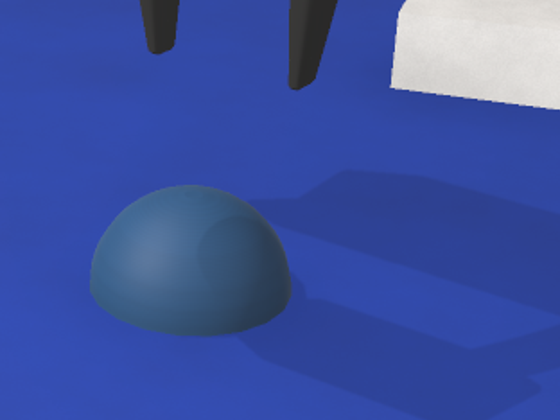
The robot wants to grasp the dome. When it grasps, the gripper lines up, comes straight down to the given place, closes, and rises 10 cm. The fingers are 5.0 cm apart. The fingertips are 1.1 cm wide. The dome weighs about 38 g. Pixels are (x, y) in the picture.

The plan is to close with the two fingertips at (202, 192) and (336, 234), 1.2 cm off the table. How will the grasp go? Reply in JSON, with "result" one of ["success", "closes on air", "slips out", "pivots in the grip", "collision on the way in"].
{"result": "closes on air"}
